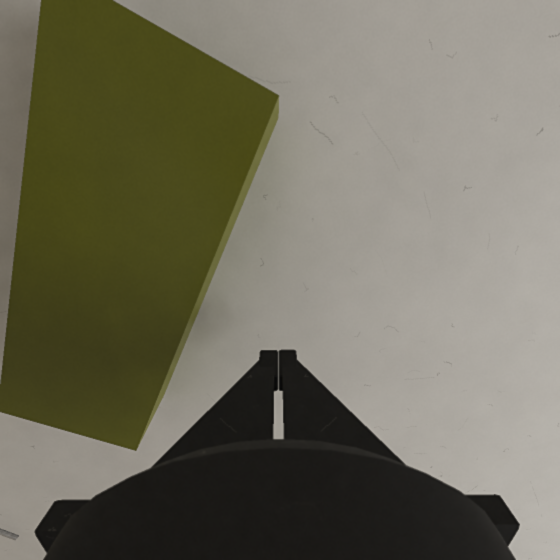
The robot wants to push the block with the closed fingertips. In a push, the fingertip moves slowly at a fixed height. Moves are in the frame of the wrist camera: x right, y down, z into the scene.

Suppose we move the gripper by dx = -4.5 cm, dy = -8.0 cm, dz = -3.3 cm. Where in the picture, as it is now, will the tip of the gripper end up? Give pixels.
(131, 130)

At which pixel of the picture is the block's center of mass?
(130, 272)

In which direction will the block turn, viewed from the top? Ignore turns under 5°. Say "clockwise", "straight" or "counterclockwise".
counterclockwise

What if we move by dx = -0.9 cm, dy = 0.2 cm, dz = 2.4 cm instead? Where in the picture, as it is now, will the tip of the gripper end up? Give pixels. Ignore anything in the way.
(260, 347)

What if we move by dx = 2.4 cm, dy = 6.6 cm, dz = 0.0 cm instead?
(333, 509)

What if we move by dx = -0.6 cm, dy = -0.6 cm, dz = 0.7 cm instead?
(264, 338)

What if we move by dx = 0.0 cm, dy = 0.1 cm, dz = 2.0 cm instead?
(277, 347)

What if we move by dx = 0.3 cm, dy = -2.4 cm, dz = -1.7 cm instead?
(285, 306)

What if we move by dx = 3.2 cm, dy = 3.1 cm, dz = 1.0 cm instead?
(346, 416)
